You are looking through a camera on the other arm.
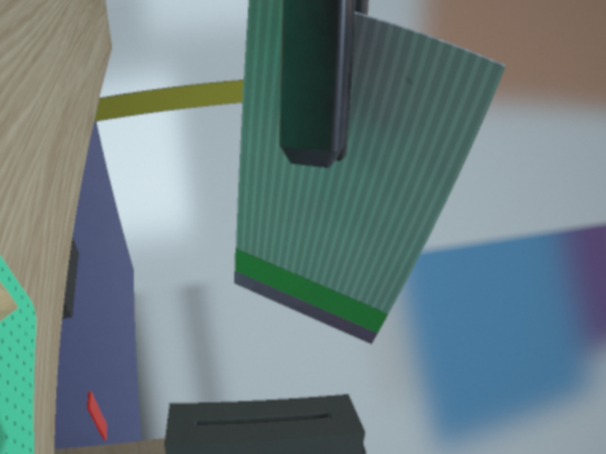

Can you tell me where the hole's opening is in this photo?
(263, 419)
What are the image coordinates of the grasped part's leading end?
(302, 312)
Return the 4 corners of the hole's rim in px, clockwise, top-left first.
(196, 419), (328, 412), (329, 416), (195, 424)
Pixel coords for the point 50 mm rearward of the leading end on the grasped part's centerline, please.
(367, 44)
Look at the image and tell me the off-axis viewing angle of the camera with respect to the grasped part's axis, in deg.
33.7 degrees
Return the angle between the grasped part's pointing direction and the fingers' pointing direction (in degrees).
24.6 degrees
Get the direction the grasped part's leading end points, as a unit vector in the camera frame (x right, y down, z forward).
[-0.07, 0.61, 0.79]
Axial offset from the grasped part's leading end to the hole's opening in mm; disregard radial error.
25.9 mm
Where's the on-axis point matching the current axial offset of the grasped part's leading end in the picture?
(264, 308)
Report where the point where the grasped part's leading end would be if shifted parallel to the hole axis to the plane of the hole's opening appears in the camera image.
(296, 424)
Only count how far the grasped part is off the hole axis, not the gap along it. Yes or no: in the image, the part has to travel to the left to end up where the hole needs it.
Yes
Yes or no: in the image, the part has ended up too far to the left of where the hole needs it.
No
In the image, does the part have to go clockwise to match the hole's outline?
No.
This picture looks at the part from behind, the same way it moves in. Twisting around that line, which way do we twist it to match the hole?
Counterclockwise.
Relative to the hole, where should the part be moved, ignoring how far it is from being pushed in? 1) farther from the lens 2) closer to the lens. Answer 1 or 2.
1
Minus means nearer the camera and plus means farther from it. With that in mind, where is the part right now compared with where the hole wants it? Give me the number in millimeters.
-1.3 mm
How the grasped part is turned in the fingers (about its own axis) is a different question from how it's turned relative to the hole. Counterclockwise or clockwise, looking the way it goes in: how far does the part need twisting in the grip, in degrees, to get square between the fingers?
counterclockwise, 4.0 degrees
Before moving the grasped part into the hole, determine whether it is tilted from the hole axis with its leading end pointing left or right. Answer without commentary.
Left
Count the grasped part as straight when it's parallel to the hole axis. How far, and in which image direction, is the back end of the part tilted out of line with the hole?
5.5° to the right
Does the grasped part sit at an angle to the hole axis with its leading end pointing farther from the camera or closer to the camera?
Farther
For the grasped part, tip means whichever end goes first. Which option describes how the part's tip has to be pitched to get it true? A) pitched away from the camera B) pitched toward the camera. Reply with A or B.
B
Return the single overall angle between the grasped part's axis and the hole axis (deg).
32.3 degrees
